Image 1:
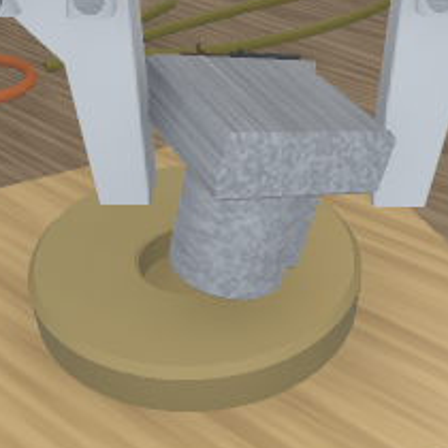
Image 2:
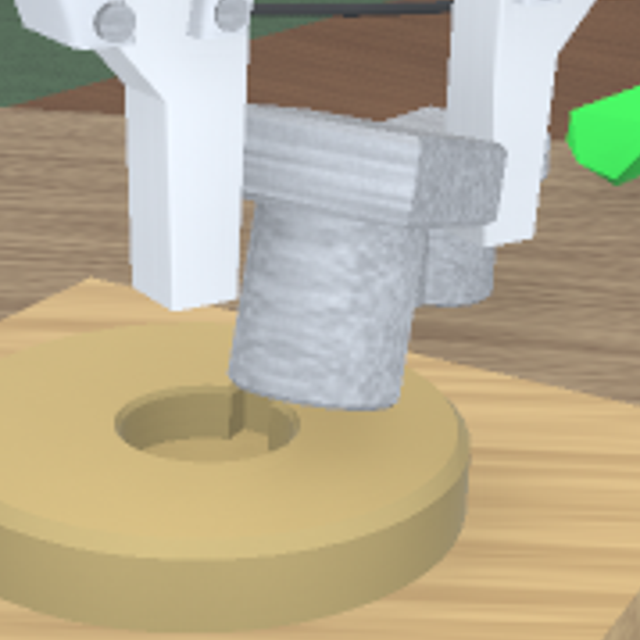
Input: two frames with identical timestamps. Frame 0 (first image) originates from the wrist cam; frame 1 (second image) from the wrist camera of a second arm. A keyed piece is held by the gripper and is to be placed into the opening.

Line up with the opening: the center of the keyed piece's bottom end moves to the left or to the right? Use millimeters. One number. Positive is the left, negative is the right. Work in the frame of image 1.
6.7

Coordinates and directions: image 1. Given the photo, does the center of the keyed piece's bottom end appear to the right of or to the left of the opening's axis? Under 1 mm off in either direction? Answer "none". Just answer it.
right

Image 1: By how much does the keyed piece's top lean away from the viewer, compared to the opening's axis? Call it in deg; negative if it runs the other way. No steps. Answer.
5.7

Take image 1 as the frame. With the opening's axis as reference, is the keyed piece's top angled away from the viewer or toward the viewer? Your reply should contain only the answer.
away

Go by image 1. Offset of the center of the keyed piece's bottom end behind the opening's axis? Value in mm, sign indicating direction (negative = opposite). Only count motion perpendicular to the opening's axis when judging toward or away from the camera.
-12.9

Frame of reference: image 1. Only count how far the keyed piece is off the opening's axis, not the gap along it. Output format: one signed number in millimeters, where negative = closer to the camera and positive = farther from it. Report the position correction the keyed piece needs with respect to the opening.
12.9

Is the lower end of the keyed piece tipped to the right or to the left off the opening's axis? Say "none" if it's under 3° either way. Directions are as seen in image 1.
left
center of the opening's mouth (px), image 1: (191, 255)
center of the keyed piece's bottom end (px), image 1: (225, 267)
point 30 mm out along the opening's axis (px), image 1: (183, 127)
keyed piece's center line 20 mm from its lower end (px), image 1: (248, 174)
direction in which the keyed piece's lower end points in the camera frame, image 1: [-0.20, 0.76, 0.62]
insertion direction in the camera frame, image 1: [0.03, 0.71, 0.71]
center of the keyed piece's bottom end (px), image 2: (312, 391)
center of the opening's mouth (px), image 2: (207, 422)
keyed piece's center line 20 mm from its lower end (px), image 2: (337, 237)
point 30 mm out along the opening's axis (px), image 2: (217, 203)
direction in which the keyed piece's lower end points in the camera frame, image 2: [-0.16, 0.99, -0.06]
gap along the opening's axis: 7.0 mm
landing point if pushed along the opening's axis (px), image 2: (309, 442)
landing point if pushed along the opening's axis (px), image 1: (225, 294)
